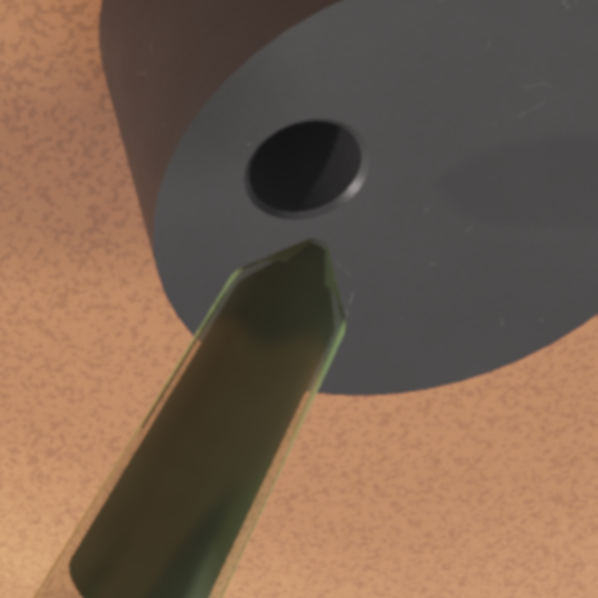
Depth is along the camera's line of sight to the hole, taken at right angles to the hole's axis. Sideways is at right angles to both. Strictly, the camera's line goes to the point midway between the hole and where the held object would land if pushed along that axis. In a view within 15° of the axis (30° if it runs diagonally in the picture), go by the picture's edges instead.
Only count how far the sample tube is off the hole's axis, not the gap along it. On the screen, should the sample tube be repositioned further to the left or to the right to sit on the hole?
It should be repositioned further to the right.
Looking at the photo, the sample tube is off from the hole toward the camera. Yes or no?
No
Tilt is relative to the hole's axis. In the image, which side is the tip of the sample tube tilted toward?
Right
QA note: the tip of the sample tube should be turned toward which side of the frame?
Left
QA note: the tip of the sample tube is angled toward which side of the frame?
Right
